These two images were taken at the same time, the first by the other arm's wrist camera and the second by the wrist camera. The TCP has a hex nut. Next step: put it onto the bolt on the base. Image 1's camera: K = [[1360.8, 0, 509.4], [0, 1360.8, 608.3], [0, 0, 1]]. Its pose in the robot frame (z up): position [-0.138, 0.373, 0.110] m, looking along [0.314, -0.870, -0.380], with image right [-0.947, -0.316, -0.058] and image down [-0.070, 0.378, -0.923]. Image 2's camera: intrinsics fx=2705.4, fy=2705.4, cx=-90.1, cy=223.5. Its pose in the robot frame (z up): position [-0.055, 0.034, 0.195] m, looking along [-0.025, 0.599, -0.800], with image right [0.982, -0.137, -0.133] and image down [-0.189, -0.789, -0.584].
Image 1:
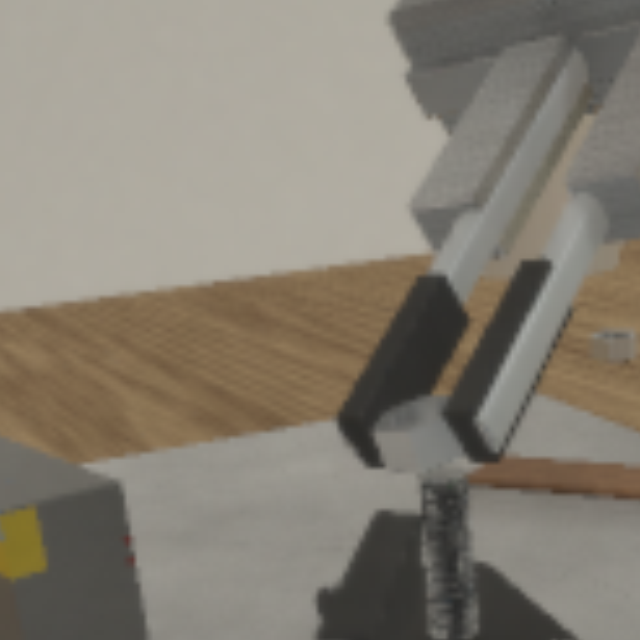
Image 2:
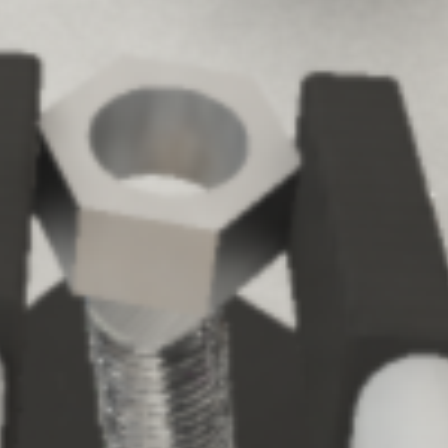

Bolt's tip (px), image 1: (442, 472)
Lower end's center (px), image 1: (431, 454)
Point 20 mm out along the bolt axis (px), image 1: (434, 367)
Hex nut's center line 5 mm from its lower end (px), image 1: (424, 430)
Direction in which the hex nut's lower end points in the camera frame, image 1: [0.26, 0.86, 0.44]
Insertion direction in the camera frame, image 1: [0.06, 0.92, 0.38]
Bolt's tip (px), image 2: (152, 287)
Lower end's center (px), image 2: (158, 229)
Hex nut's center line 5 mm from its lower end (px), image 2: (164, 177)
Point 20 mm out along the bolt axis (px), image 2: (133, 113)
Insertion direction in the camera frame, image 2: [0.13, 0.58, 0.80]
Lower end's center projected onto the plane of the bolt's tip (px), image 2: (161, 262)
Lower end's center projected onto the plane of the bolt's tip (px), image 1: (433, 475)

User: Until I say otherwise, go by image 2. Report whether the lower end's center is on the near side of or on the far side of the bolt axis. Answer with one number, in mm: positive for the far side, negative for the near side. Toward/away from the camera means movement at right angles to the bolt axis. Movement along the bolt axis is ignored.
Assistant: 2

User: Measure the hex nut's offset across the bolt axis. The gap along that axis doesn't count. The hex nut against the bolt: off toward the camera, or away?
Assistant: away

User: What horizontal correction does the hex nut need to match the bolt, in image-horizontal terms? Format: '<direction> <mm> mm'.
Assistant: left 1 mm

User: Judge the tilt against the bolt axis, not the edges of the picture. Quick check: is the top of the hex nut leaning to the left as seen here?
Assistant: No.

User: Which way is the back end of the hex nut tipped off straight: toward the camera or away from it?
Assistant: The back end is tipped away from the camera.
